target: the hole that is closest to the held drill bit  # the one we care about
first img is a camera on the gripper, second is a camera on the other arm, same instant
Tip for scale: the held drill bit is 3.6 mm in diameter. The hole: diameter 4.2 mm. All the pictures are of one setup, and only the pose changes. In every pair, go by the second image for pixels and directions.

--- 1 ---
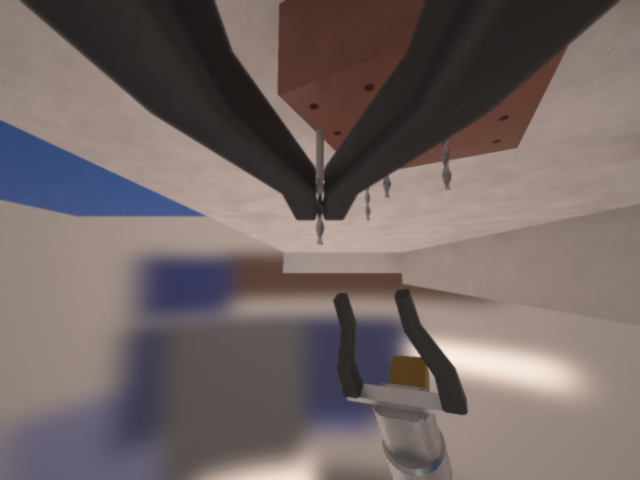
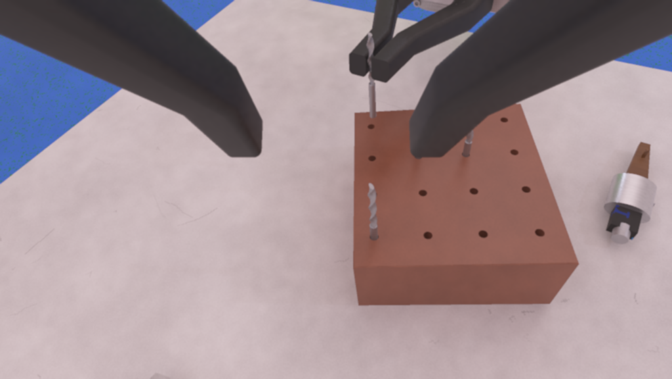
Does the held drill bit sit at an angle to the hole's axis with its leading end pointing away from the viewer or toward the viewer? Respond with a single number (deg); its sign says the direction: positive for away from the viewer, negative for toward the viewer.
0.0

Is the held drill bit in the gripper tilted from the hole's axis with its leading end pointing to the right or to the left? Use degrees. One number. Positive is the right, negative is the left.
-0.1

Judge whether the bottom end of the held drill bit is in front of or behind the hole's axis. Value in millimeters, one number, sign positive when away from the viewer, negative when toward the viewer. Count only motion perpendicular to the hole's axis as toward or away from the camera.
-2.9
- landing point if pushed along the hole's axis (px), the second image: (373, 130)
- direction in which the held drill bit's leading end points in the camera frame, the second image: [0.10, 0.62, 0.78]

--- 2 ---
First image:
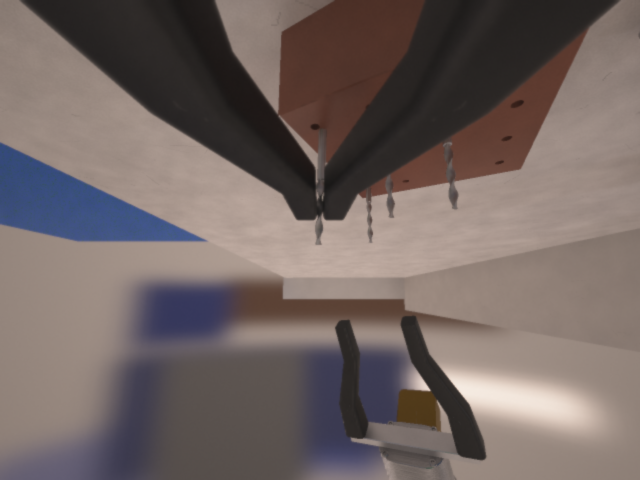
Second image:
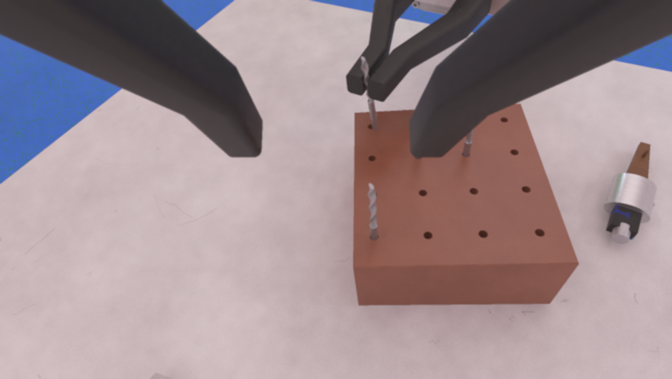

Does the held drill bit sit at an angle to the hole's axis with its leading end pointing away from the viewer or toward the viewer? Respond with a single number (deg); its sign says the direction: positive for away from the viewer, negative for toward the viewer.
+5.4

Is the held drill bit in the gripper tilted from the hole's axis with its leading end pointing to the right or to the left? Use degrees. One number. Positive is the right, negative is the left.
+5.5

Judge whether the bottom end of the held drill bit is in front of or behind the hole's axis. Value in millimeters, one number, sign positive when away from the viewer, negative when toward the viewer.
-2.5
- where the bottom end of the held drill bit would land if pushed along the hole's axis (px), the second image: (375, 129)
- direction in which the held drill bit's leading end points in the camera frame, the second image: [0.20, 0.54, 0.82]

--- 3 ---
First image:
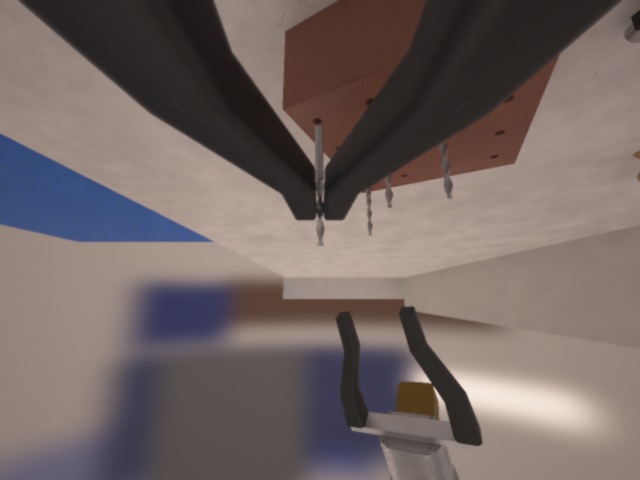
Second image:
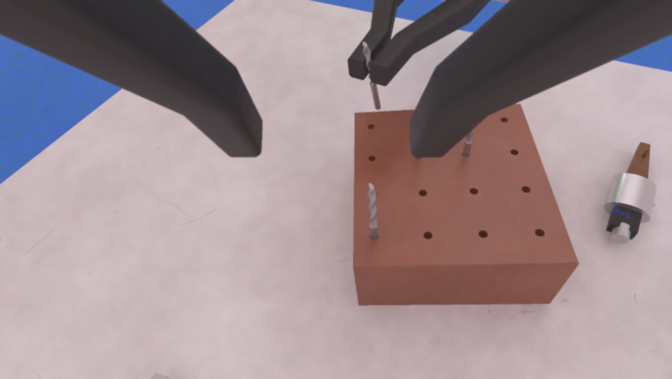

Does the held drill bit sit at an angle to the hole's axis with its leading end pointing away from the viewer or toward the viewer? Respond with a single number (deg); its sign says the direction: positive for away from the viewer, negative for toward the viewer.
+13.4

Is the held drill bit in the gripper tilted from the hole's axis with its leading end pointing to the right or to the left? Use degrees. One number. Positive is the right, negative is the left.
+6.2

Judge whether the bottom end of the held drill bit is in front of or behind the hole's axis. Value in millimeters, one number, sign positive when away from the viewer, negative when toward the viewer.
+6.5
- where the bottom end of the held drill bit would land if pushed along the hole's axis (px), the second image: (378, 118)
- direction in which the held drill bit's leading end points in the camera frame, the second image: [0.21, 0.41, 0.89]

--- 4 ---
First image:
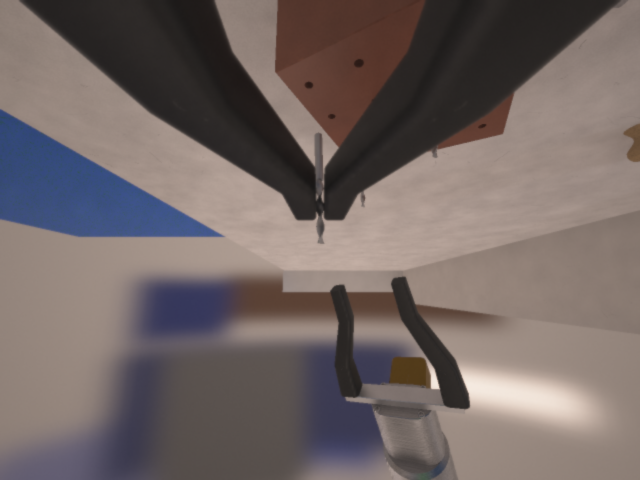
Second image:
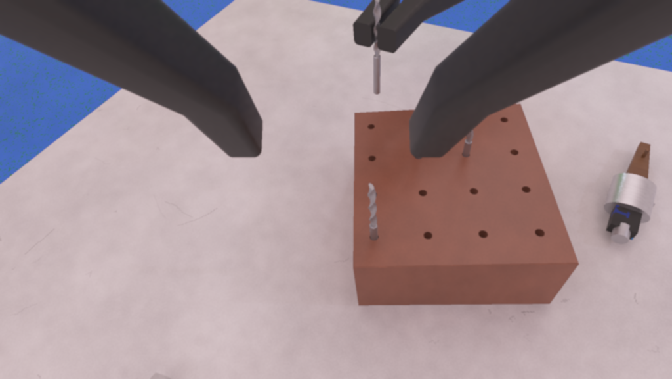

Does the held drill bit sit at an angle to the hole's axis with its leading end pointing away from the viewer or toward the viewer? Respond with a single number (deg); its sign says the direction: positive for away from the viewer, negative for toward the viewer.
+0.1

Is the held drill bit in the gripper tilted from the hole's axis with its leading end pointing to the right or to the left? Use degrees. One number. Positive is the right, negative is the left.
-1.4

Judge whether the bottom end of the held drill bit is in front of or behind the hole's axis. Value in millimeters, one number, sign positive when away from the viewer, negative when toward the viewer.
-2.2
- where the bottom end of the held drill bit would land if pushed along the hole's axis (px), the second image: (377, 128)
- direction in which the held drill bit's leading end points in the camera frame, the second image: [0.07, 0.62, 0.78]

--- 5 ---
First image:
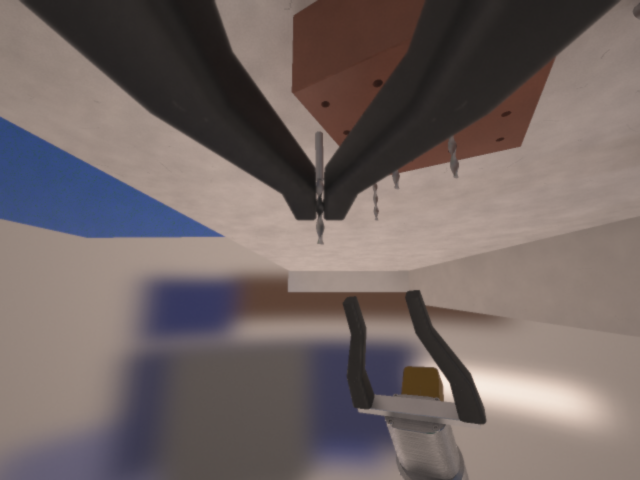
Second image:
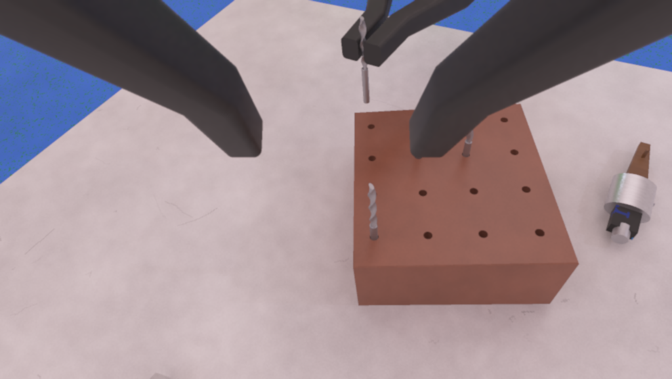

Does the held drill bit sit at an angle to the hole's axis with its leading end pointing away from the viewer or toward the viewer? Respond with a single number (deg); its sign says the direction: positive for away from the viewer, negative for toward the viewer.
+1.4

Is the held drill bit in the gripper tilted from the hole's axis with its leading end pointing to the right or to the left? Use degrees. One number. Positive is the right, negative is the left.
+0.2

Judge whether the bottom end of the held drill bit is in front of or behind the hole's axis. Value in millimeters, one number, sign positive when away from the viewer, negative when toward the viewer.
+2.8
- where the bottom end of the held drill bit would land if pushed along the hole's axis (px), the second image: (367, 123)
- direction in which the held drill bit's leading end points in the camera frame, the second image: [0.10, 0.60, 0.79]
